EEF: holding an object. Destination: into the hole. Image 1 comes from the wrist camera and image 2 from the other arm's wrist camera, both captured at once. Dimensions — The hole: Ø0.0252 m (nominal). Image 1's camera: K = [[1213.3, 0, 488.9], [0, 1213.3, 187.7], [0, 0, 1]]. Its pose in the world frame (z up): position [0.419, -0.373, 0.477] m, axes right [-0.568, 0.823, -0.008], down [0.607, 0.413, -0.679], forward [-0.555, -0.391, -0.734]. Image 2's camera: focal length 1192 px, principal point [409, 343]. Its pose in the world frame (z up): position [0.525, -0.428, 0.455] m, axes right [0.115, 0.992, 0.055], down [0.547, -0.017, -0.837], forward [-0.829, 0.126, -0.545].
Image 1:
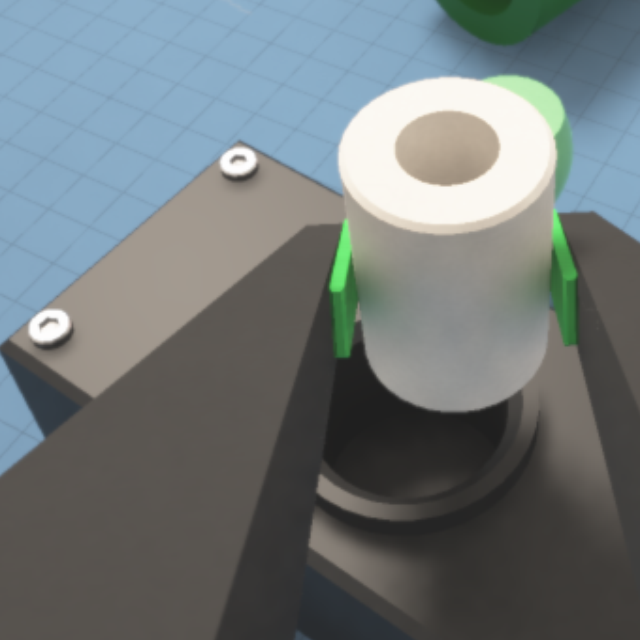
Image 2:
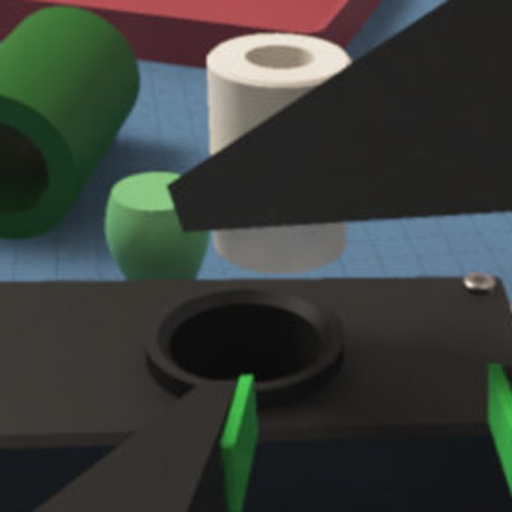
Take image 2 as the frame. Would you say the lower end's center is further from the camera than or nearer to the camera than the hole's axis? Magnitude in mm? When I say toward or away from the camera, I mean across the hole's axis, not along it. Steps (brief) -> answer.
Image 2: lower end at [280, 240], hole at [245, 333]
Image 1: lower end at [456, 333], hole at [408, 400]
Let g be the gap along the axis, d the offset away from image 2's camera, and s the offset to the right in image 2
s ≈ 5.9 mm
In image 2 it looks 14.7 mm out along the axis: 0.84 g + 0.54 d - 0.01 s = 14.7
In image 1 it looks 6.3 mm across the axis (right is positive): 0.68 d + 0.74 s = 6.3
Solving: g = 15.7 mm, d = 2.8 mm
=> Further, 2.8 mm
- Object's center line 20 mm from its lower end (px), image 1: [450, 219]
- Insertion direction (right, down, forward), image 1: [0.01, 0.68, 0.73]
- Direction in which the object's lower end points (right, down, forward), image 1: [0.01, 0.68, 0.73]
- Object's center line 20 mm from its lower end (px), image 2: [280, 124]
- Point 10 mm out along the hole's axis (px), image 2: [244, 281]
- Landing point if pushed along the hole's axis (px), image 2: [281, 323]
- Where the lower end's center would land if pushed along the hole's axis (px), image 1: [459, 407]
